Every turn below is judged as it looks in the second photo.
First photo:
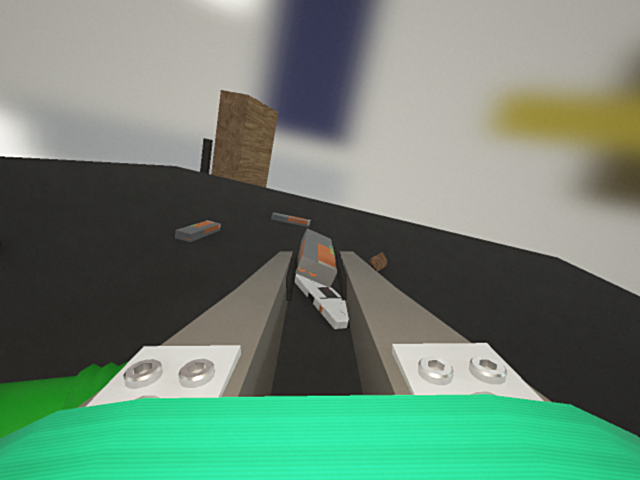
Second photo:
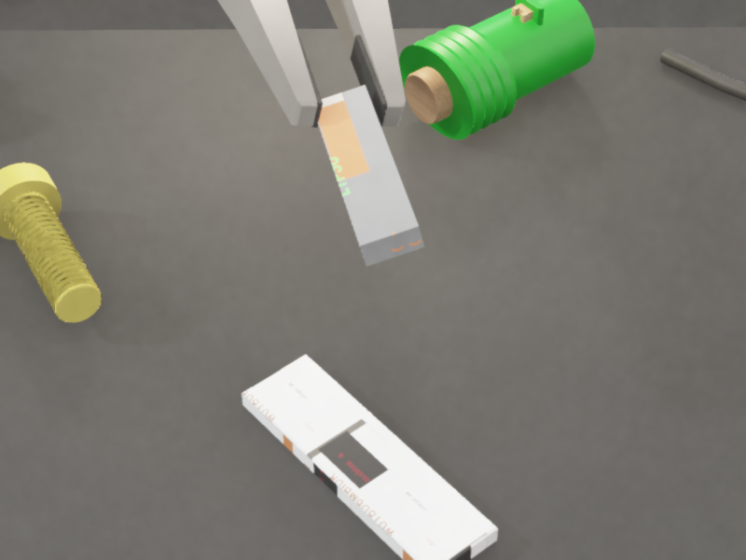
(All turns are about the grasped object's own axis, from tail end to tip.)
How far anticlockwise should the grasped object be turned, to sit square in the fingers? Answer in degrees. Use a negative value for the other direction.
-24.5
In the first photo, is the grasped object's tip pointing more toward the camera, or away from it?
Away
